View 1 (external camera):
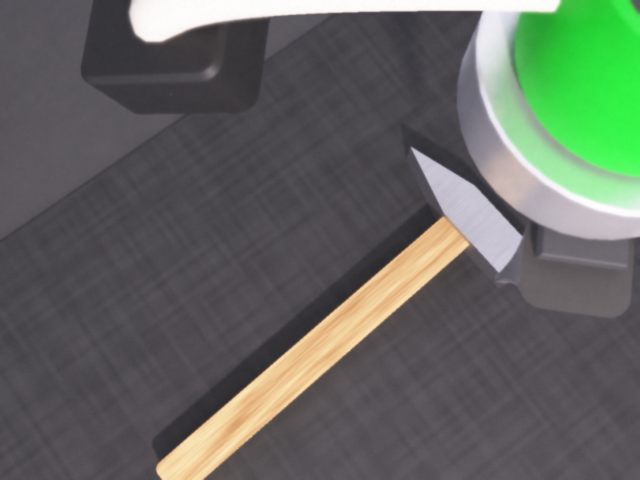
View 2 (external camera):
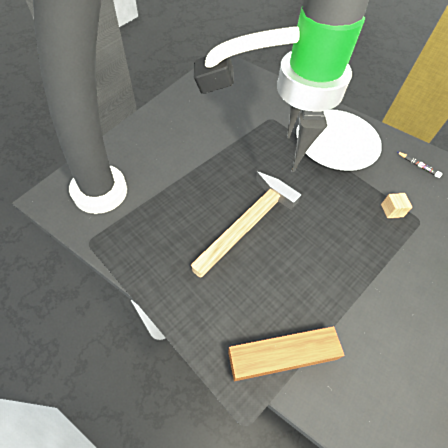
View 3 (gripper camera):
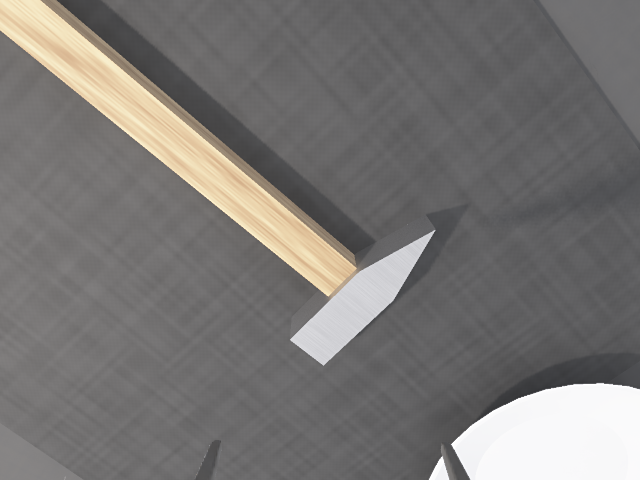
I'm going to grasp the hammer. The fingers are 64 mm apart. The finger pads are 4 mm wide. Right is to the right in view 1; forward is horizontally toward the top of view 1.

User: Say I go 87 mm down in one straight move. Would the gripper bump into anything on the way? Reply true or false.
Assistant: false
